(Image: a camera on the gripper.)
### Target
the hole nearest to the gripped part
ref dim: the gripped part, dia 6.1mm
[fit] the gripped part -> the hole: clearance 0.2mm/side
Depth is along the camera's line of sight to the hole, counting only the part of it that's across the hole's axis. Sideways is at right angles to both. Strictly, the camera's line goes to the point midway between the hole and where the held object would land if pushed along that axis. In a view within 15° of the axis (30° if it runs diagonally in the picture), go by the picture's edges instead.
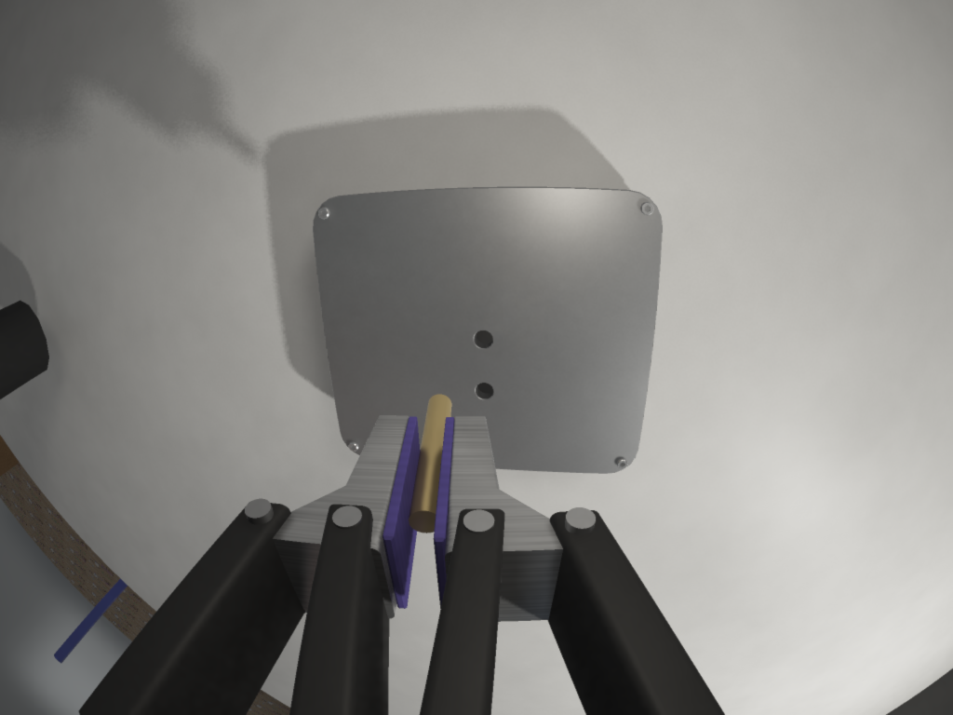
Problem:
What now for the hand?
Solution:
Swing the gripped part's tail end 9.8° left, pivoting on its tip. Move the gripped part 3.4 mm right and 5.7 mm to the near side. Then guide it straight in.
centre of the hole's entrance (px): (483, 339)
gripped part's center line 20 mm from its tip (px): (433, 451)
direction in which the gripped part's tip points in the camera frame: [0.00, -0.43, 0.90]
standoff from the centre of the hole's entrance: 40.7 mm
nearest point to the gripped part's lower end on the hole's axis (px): (460, 392)
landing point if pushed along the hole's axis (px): (467, 349)
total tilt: 9.8°
